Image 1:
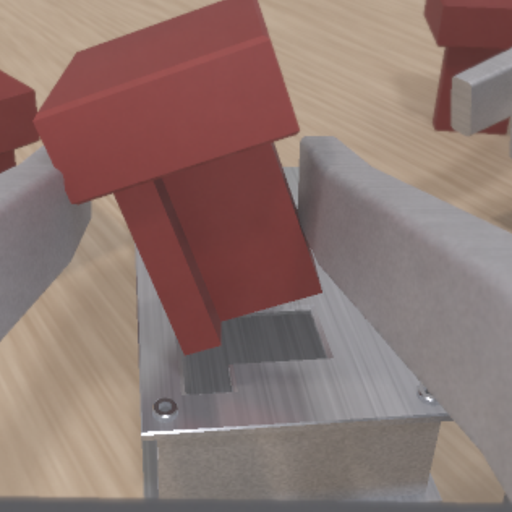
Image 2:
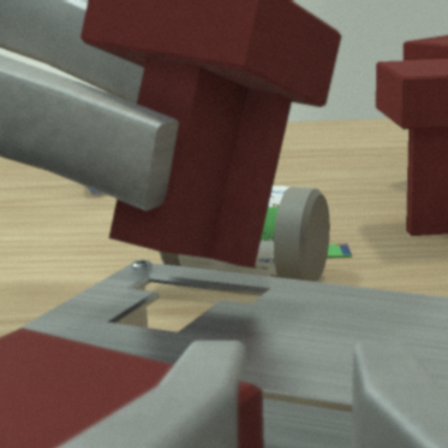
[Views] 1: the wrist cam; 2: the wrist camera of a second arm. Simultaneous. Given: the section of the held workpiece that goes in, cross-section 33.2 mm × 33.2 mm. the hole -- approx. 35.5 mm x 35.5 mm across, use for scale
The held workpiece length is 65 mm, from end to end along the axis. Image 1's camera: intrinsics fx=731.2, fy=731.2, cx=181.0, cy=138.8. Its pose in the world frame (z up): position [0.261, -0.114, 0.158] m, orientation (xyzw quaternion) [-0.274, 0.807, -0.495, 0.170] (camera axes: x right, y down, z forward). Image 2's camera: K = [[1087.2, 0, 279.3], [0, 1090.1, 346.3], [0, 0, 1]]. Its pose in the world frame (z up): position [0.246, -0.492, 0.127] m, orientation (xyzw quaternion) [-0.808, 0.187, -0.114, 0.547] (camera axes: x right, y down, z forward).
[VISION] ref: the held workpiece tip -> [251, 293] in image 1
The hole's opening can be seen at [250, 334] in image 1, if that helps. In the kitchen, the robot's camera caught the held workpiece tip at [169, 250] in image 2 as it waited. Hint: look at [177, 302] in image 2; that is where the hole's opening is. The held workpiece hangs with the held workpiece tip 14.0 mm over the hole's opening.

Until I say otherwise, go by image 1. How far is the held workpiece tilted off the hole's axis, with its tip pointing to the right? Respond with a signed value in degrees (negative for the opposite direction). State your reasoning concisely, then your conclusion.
Tip at [251, 293]
50 mm back along its center line: [179, 108]
If it were straight, that would be at [260, 104]
The difference has a component of 81.5 px to the left
At about 4.66 px/mm, that's 81.5 / 4.66 = 17.5 mm
Its rear end leans asin(17.5 / 50) = 20° that way, so its tip points to the right
=> +20
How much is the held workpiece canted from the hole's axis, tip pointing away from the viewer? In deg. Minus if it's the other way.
-3
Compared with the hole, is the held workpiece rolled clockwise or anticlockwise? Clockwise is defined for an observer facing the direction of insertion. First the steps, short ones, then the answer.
Across its tip, its midline runs from [186, 312] to [317, 274]
Matched to the hole, that would run from [186, 315] to [316, 270]
So it's rolled about 5° clockwise
=> Clockwise
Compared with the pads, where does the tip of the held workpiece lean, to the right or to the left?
Right
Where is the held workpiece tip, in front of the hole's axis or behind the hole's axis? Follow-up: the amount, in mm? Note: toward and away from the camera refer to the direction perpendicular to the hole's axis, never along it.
In front, 1.5 mm
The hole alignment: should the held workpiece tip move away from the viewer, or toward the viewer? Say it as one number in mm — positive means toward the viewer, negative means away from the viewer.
-1.5
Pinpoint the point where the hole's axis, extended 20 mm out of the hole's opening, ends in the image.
[253, 269]
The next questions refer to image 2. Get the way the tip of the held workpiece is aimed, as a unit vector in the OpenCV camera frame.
[-0.22, 0.97, 0.11]
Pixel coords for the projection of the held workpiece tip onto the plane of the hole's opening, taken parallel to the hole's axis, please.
[173, 301]
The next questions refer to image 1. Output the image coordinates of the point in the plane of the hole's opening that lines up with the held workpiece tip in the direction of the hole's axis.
[249, 338]
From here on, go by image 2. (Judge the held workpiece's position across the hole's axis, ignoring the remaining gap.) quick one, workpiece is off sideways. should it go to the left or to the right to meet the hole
to the right
